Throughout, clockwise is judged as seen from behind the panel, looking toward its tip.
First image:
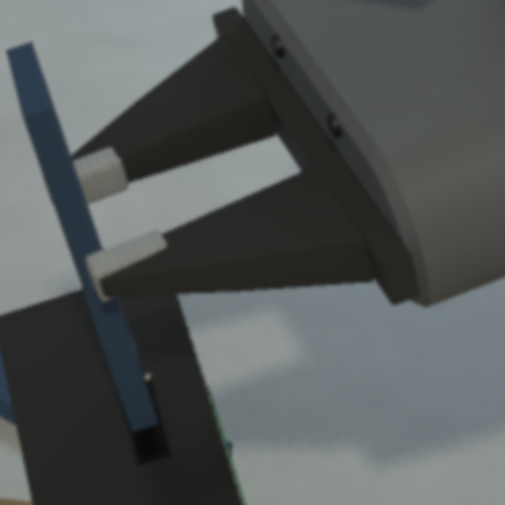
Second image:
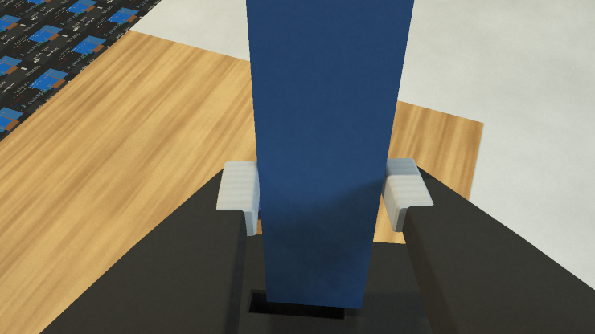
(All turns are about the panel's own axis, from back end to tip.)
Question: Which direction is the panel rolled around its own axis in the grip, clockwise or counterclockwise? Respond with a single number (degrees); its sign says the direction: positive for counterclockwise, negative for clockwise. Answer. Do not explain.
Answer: -7
